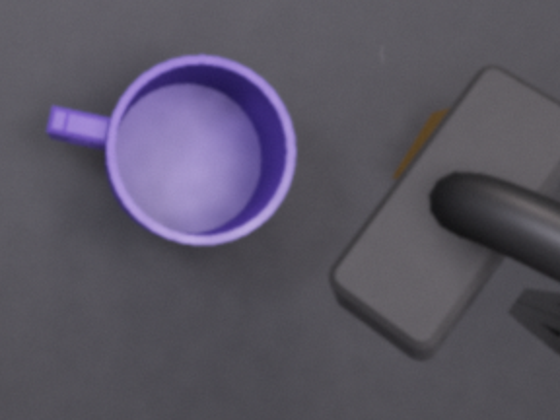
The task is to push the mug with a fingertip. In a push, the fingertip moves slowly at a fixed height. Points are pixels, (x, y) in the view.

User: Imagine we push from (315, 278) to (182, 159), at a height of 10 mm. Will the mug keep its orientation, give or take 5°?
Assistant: Yes.
